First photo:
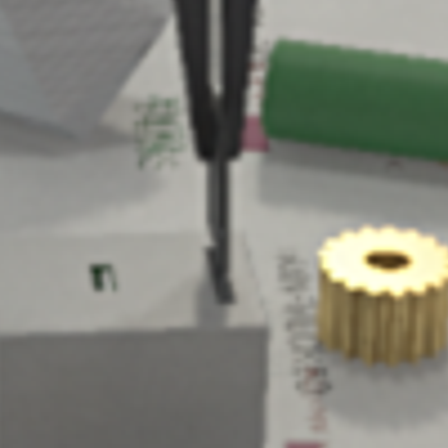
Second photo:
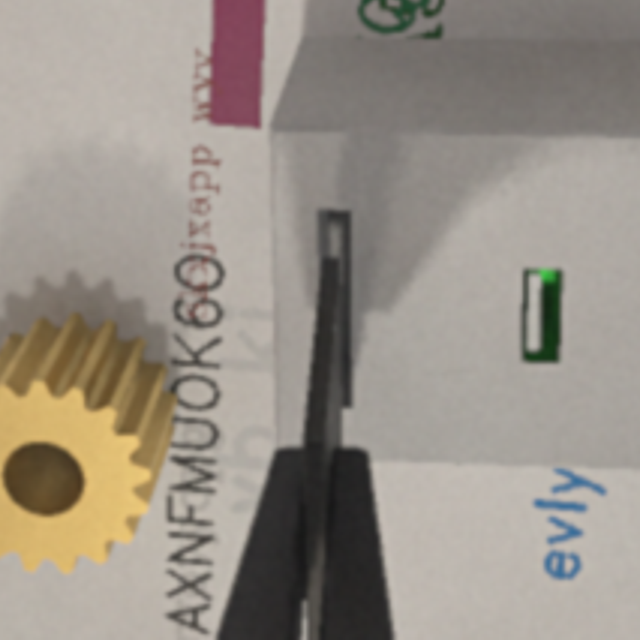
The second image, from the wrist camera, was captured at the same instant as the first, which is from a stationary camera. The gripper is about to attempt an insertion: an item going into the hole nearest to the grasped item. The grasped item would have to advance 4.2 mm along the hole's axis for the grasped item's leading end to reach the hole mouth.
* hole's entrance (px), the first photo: [219, 274]
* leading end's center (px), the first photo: [219, 250]
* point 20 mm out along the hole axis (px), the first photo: [222, 186]
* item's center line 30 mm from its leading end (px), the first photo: [217, 114]
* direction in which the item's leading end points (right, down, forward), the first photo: [0.01, 0.85, 0.53]
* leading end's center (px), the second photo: [332, 347]
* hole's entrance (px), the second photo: [335, 310]
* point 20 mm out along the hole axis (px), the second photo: [319, 406]
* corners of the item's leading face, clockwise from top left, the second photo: [321, 255], [339, 255], [342, 435], [324, 435]
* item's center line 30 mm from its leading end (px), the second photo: [317, 534]
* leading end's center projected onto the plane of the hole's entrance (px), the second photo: [335, 329]
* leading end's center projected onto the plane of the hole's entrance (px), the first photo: [218, 269]

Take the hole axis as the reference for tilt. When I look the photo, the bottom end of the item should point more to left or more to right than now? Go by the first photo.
left

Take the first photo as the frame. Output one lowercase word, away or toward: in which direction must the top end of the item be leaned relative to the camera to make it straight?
toward

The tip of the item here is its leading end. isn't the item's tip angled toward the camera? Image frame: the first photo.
yes

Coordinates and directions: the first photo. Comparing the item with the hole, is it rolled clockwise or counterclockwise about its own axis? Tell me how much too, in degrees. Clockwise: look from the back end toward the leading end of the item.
0°

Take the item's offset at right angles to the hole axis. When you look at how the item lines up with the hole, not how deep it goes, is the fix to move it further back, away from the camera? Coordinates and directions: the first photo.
No

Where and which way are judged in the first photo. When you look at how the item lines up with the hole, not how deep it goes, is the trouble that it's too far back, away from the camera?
Yes
